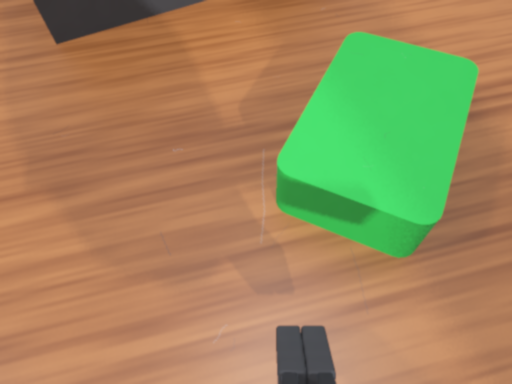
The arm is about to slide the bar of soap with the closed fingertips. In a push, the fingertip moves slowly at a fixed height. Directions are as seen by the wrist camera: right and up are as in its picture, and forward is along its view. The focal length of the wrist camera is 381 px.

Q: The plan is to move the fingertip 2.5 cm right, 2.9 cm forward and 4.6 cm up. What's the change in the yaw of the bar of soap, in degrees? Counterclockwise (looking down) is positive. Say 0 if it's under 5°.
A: 0
